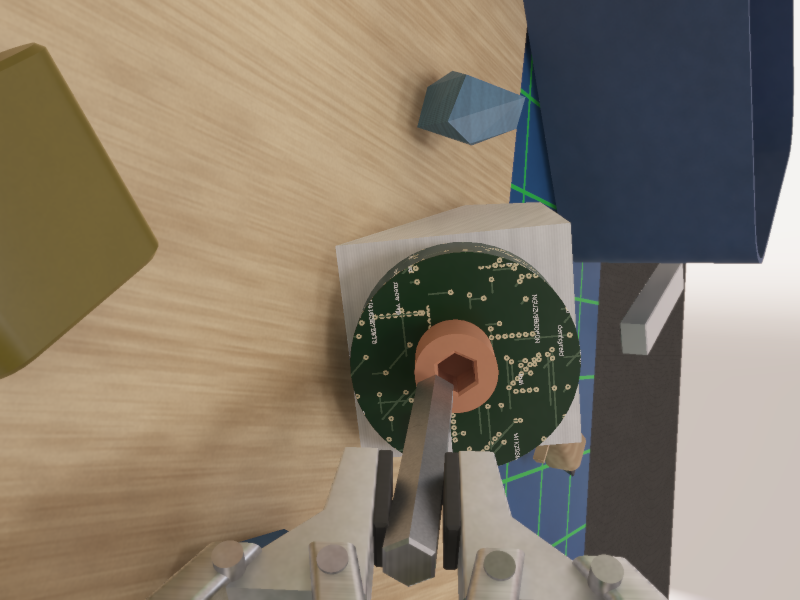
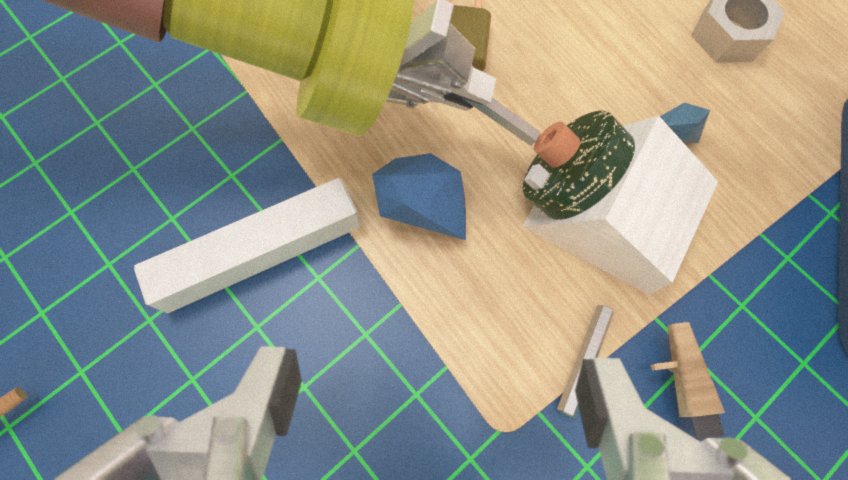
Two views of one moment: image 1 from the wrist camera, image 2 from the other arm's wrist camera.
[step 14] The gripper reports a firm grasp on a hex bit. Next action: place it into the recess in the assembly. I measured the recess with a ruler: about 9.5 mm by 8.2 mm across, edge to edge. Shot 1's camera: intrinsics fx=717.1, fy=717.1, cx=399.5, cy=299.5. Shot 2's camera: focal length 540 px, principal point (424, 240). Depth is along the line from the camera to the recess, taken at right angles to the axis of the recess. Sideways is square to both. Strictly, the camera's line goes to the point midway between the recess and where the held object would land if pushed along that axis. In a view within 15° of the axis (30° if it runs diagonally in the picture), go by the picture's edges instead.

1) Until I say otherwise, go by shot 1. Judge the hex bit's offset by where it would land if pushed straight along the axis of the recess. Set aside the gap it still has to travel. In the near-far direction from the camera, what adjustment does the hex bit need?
Move it nearer the camera.
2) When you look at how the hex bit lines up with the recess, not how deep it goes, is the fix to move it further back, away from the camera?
No
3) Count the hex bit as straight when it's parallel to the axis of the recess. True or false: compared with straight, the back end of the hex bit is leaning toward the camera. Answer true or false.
false
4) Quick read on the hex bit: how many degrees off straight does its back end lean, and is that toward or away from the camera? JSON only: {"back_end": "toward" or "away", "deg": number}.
{"back_end": "away", "deg": 6}
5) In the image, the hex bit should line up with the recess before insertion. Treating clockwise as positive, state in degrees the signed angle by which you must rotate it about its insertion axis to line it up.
-7°
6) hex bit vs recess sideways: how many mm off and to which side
5.0 mm, left
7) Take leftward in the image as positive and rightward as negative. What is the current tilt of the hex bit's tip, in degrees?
-5°
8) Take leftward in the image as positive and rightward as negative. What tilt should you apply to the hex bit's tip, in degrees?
5°
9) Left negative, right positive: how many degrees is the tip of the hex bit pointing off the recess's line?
5°
